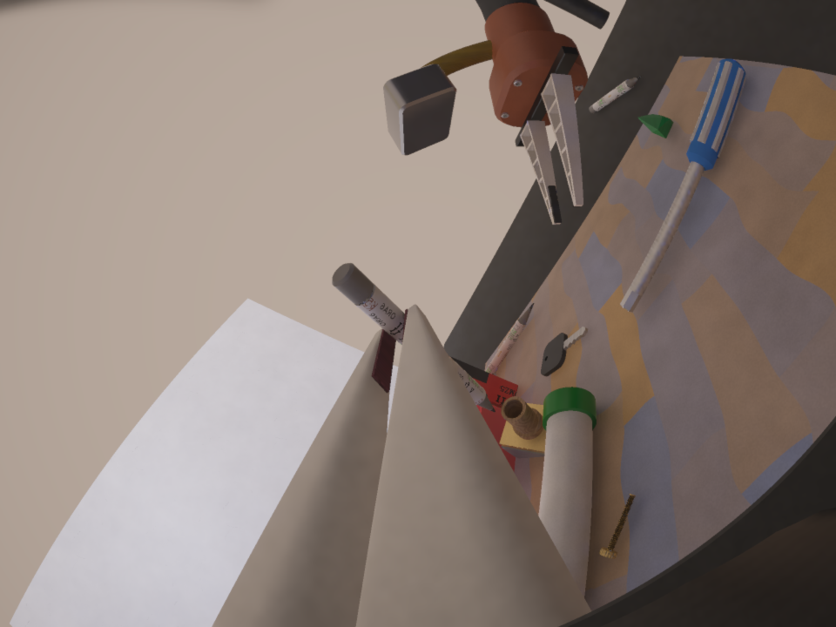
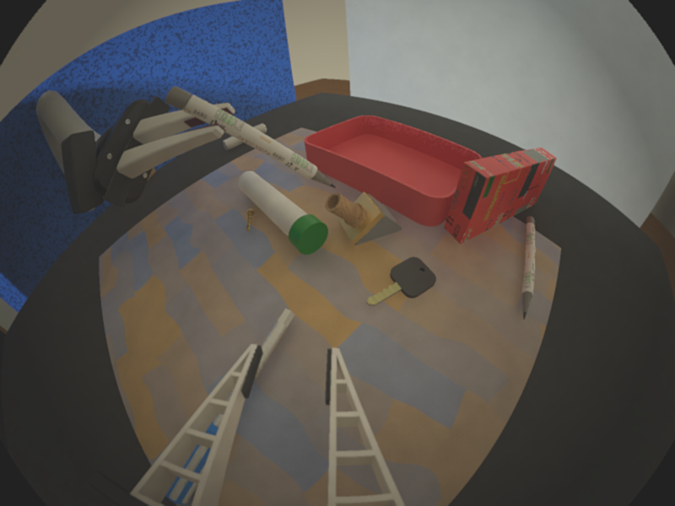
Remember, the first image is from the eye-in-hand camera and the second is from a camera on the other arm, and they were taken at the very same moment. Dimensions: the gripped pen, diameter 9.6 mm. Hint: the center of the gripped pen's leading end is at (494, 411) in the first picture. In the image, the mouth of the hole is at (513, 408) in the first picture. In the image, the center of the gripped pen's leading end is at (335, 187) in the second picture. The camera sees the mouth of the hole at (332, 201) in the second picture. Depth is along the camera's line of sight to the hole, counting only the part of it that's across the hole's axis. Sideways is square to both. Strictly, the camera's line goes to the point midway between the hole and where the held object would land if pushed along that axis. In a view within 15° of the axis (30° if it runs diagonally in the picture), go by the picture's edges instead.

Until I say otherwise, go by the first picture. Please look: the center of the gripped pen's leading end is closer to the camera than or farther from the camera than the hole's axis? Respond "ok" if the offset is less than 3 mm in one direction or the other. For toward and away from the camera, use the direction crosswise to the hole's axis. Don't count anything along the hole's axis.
Farther

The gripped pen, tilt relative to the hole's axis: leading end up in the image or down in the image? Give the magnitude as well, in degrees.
0°

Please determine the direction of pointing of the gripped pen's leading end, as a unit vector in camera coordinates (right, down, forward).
[0.55, 0.55, 0.63]

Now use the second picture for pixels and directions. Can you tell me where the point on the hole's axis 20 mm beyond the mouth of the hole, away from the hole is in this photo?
(311, 189)

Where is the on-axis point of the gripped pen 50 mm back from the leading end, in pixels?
(277, 151)

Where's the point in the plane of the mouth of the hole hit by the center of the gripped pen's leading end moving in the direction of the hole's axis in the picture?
(338, 189)

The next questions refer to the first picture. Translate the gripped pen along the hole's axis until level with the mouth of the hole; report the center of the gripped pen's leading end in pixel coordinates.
(497, 413)

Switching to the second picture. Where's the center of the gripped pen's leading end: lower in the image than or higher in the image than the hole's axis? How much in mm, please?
Higher, 9.4 mm

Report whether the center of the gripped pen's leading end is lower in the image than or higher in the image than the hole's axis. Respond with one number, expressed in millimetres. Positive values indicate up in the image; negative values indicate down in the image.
9.4
